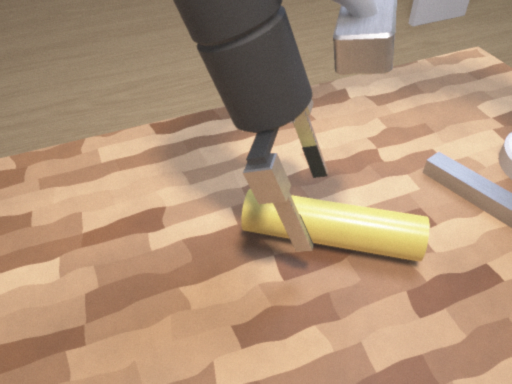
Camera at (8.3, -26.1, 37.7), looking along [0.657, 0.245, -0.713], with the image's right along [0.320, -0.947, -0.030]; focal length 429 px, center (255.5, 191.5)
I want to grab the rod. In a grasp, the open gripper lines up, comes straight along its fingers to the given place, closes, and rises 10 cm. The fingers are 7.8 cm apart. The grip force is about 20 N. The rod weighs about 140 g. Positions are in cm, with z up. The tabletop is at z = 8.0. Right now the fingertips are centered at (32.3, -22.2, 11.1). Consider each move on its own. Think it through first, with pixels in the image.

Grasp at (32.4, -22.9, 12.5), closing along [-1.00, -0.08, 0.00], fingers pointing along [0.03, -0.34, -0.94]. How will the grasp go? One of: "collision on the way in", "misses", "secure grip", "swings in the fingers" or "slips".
Open fingertips: (317, 236) and (330, 167)
Their height above the table: 4.5 cm
Way in: clear.
Between the pads: nothing. They close 0.6 cm short of it.
Answer: misses

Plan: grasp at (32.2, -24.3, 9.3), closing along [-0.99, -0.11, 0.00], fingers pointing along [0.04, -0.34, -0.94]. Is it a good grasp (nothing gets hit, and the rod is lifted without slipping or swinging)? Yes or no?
Open fingertips: (332, 267) and (340, 196)
Their height above the table: 1.3 cm
Way in: clear.
The fingers overlap it by 2.8 cm from their tips.
Width at the pads: 3.6 cm
Once gripped, the pads press on it head-on.
Weight: about 140 g
Center of mass: (331, 223)
The pads can hold that.
Answer: Yes

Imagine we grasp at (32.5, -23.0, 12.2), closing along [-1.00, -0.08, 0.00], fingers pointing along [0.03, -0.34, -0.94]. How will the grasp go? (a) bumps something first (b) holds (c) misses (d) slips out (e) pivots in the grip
Open fingertips: (318, 237) and (331, 168)
Their height above the table: 4.2 cm
Way in: clear.
Between the pads: nothing. They close 0.3 cm short of it.
Answer: c
